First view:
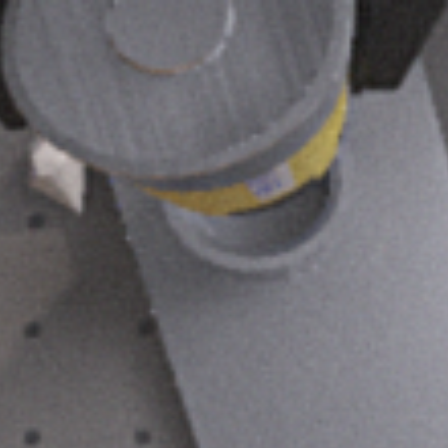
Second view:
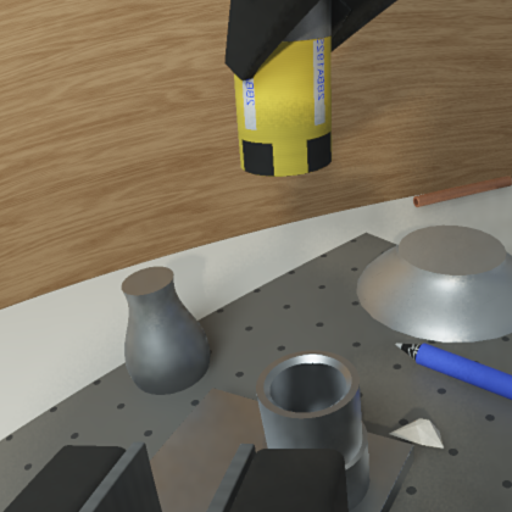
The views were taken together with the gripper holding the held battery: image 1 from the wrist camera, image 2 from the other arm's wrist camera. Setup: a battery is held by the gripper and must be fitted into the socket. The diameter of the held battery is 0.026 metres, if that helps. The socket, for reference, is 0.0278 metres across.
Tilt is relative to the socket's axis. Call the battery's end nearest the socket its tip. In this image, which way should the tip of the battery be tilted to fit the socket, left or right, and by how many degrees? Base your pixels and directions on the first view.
Left, 2 degrees
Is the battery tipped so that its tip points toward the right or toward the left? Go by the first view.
Its tip points toward the right.
